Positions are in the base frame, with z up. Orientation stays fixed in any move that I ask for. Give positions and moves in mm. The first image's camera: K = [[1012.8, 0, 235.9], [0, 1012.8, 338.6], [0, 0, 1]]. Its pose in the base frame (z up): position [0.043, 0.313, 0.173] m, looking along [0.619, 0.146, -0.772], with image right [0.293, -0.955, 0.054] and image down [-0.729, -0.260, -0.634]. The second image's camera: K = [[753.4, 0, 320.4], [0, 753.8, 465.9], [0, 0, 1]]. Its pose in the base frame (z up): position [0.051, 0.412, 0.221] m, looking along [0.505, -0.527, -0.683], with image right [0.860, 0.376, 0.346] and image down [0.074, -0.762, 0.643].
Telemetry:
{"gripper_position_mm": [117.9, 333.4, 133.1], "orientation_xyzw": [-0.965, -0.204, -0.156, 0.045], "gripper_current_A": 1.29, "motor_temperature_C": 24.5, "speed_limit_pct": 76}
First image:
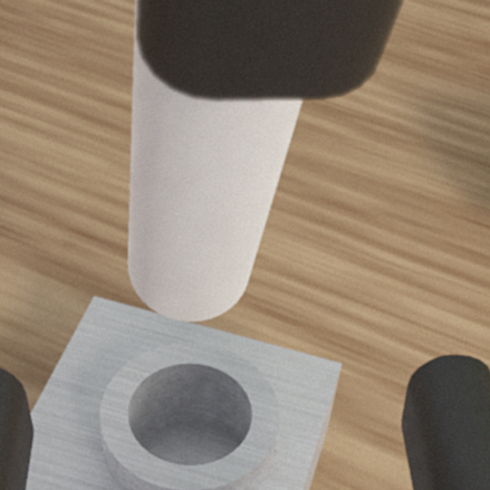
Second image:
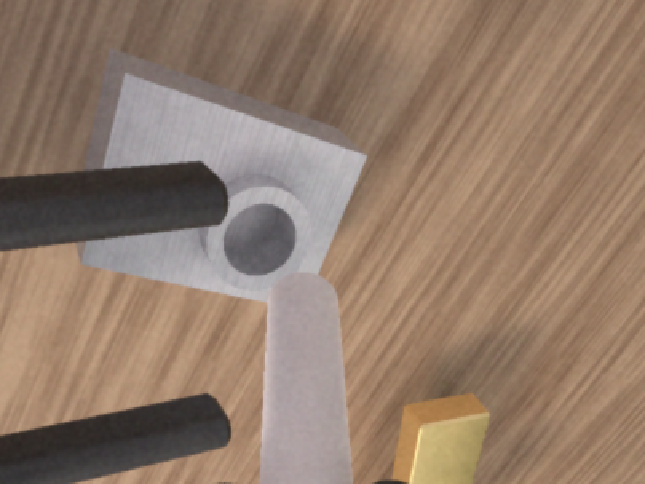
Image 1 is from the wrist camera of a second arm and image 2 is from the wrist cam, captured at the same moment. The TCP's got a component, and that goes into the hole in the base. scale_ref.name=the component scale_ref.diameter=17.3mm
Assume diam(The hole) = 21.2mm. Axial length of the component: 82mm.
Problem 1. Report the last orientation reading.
[-0.965, -0.204, -0.156, 0.045]

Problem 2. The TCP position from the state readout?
[117.9, 333.4, 133.1]
